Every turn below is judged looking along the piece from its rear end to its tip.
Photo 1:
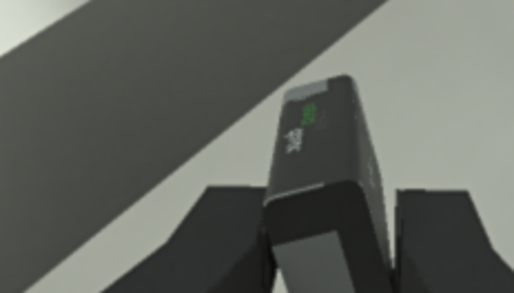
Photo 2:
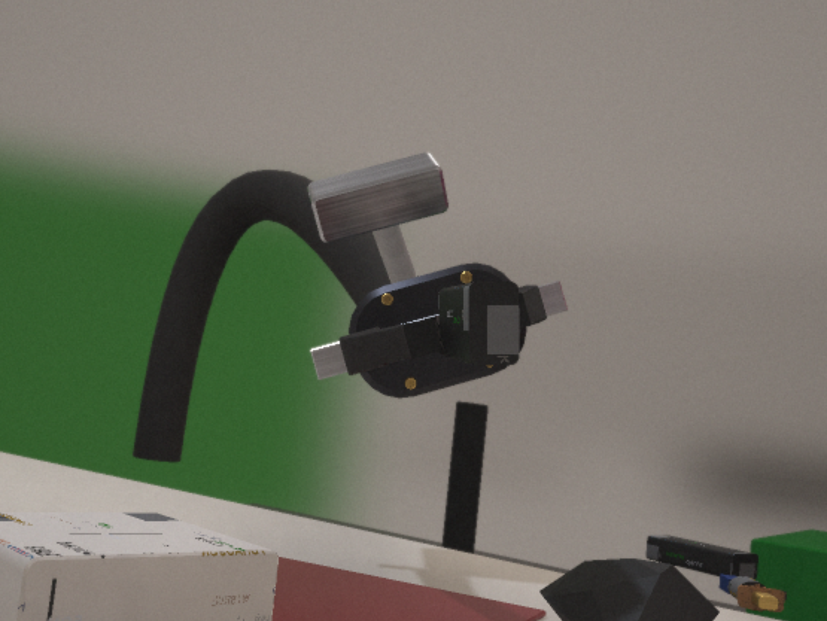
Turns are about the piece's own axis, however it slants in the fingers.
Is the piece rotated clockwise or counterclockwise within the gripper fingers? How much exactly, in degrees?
counterclockwise, 15.1°
